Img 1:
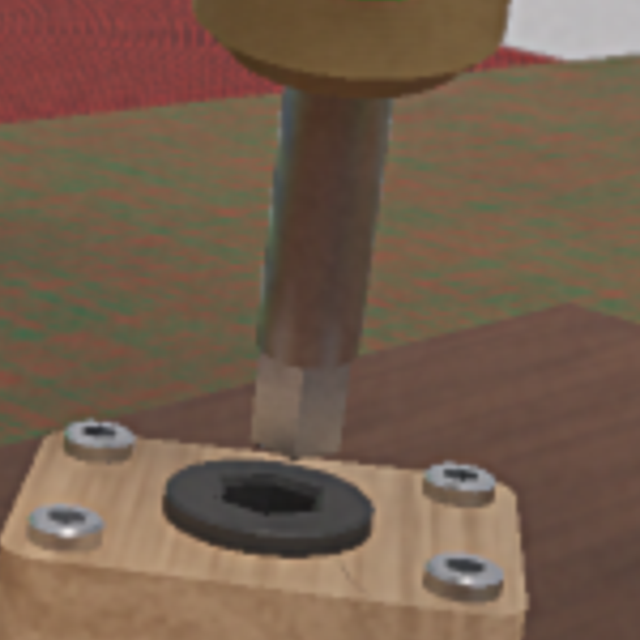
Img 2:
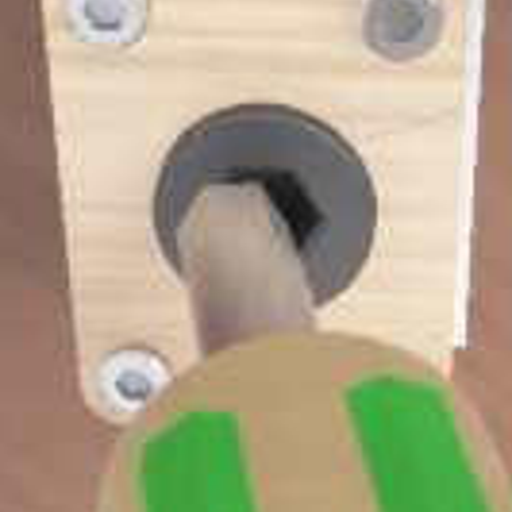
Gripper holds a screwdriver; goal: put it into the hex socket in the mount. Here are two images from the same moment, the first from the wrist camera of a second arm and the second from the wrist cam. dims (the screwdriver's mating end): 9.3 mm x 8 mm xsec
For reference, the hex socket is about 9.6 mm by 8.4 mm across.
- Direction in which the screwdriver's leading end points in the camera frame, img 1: [-0.04, 0.82, 0.57]
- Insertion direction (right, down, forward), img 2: [0.06, -0.60, 0.80]
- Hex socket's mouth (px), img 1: x=269, y=493
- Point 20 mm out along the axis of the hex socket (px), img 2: x=235, y=337

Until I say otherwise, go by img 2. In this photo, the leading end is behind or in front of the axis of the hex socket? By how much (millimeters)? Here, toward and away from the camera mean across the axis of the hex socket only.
1.2 mm in front
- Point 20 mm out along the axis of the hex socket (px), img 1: x=294, y=281

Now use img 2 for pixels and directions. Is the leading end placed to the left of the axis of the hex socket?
Yes

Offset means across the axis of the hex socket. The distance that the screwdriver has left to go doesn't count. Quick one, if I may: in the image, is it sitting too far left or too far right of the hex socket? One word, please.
left
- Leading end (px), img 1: x=295, y=437
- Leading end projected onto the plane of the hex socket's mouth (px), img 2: x=238, y=201
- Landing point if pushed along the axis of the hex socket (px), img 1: x=289, y=488
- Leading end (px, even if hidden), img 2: x=231, y=227
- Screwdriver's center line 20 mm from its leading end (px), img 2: x=261, y=346
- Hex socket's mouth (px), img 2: x=263, y=221

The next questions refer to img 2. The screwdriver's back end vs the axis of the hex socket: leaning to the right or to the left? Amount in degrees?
12.7 deg right

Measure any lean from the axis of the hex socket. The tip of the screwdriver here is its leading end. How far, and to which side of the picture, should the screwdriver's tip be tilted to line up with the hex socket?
12.7° to the right

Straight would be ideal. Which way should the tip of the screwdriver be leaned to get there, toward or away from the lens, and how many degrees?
Toward the lens, 3.7°

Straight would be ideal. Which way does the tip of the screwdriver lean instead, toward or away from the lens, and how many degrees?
Away from the lens, 3.7°
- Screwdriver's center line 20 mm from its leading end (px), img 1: x=320, y=242

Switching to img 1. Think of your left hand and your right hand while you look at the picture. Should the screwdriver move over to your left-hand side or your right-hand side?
It should move over to the left-hand side.
